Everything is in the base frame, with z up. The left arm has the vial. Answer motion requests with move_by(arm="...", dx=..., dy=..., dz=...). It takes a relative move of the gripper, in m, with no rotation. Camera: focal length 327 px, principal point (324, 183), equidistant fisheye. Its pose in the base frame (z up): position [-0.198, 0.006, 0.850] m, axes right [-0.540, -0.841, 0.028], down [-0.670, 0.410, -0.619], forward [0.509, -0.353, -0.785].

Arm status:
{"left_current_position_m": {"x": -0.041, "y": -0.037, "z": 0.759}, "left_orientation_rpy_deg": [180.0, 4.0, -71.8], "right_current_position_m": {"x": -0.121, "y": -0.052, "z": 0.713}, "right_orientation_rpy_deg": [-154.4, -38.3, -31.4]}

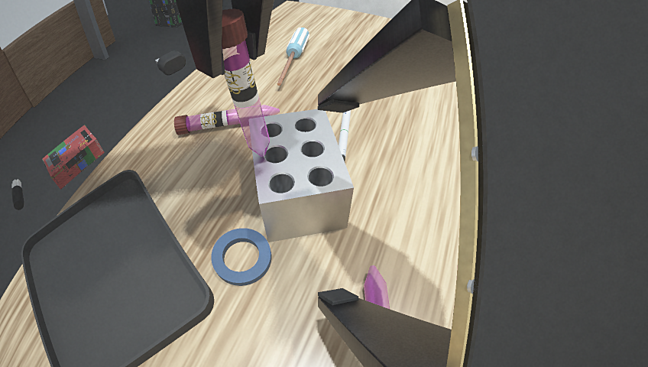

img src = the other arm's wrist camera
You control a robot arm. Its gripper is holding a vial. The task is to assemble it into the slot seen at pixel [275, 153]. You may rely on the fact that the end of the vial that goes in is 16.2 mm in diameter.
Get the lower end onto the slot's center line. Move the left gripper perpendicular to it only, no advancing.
move_by(arm="left", dx=-0.004, dy=-0.009, dz=0.000)

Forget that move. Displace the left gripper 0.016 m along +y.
move_by(arm="left", dx=0.000, dy=0.016, dz=0.000)
